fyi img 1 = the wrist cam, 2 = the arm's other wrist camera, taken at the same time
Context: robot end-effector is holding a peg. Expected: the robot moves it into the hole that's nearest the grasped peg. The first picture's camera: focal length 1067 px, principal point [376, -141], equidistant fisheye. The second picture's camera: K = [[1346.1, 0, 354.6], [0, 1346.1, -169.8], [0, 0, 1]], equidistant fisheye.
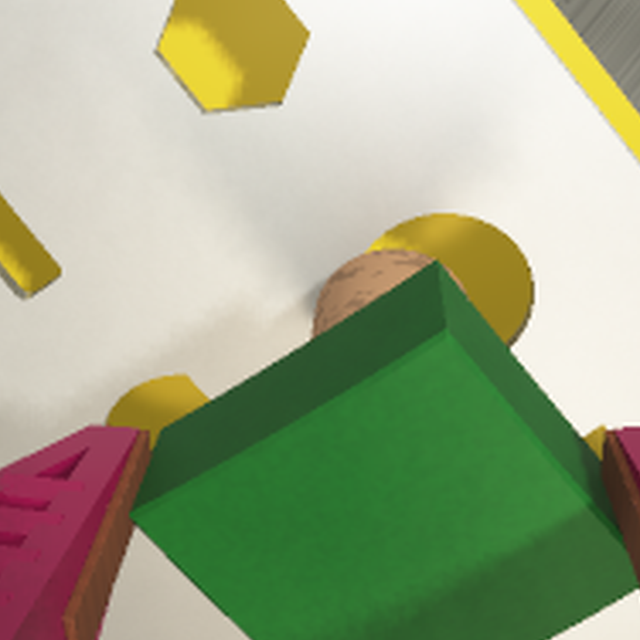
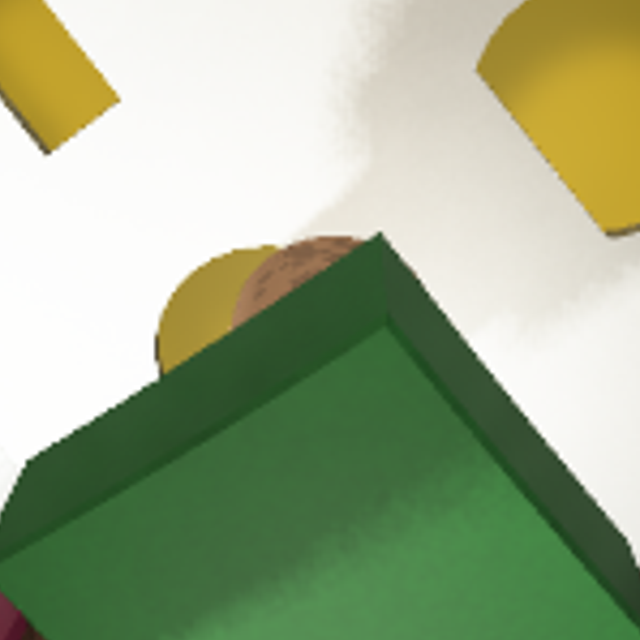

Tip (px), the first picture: [393, 320]
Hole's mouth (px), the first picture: [442, 298]
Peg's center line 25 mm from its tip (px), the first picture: [394, 417]
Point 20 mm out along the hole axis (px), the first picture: [453, 371]
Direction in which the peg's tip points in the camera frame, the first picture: [0.01, 0.02, 1.00]
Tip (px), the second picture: [333, 329]
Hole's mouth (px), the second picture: [271, 354]
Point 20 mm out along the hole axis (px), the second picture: [257, 445]
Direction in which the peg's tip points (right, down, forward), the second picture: [-0.01, -0.02, 1.00]
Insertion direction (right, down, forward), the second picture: [0.00, 0.00, 1.00]
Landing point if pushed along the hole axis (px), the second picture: [333, 328]
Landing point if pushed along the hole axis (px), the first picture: [393, 319]

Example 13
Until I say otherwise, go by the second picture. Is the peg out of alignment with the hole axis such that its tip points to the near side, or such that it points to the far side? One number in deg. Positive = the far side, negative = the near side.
-0.7

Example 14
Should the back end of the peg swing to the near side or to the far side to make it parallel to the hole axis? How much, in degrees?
Near side, 0.7°

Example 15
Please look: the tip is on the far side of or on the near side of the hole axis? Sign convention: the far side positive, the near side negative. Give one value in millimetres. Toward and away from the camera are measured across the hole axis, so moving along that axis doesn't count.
-3.4

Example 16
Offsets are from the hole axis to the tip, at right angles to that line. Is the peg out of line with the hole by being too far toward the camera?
Yes
